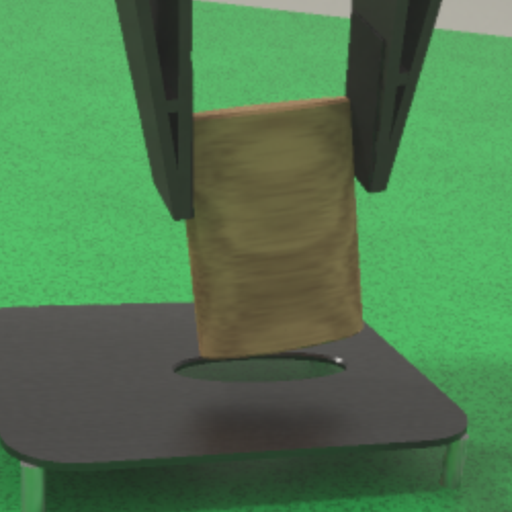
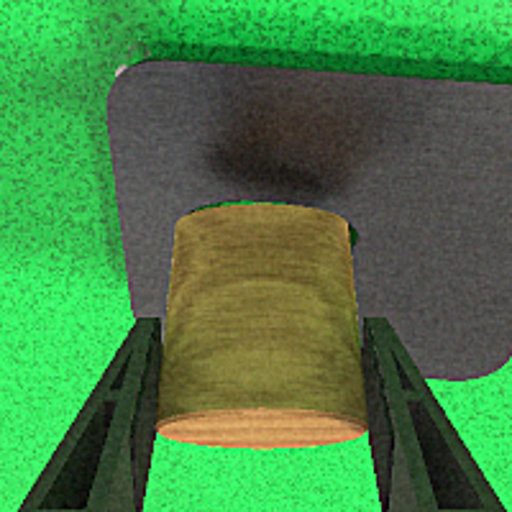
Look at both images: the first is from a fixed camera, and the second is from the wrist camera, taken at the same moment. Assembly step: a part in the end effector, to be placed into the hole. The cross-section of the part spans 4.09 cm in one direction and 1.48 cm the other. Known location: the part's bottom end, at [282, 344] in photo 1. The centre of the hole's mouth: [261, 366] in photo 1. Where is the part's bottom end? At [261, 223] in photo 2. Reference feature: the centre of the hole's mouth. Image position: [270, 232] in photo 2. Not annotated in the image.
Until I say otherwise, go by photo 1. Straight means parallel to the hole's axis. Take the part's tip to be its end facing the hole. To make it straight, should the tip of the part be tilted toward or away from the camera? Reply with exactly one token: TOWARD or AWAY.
AWAY
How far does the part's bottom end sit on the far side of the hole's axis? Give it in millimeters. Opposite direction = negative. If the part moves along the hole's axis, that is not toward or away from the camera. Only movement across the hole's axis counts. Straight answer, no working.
-9.9
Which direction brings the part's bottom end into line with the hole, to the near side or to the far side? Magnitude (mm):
Far side, 9.9 mm
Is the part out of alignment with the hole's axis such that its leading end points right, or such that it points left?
Right
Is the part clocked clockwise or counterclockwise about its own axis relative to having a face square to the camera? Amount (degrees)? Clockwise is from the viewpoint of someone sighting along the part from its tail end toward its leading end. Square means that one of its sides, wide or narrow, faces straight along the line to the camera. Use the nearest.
Counterclockwise, 18°
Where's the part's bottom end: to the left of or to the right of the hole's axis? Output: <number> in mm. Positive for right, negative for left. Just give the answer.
4.6
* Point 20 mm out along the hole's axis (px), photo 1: [268, 288]
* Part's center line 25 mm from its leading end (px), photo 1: [274, 239]
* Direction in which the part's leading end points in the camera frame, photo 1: [0.09, 0.93, 0.37]
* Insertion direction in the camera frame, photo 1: [-0.08, 0.89, 0.44]
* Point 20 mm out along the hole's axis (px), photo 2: [259, 286]
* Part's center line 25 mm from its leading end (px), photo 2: [261, 307]
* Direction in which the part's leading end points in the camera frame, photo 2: [0.00, -0.71, 0.70]
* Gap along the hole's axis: 10.0 mm
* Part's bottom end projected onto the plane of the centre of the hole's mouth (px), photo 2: [267, 198]
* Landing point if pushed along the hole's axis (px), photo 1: [279, 383]
